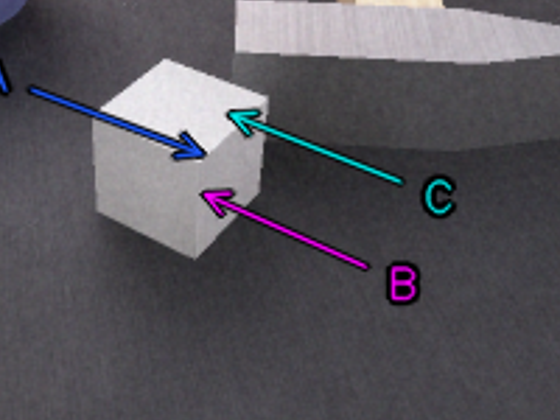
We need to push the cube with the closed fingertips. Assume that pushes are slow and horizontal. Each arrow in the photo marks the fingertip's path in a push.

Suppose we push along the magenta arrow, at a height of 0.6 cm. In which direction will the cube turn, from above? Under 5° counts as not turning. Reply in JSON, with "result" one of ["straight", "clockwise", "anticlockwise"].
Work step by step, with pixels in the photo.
The push goes from (366, 266) to (205, 194).
In the photo, it goes mostly left.
The center of mass is at (179, 156). Projected to the push's height, it's at (179, 183).
The push's line passes through the center of mass.
Pushing left, through the center of mass, slides it with almost no turn.
Answer: {"result": "straight"}
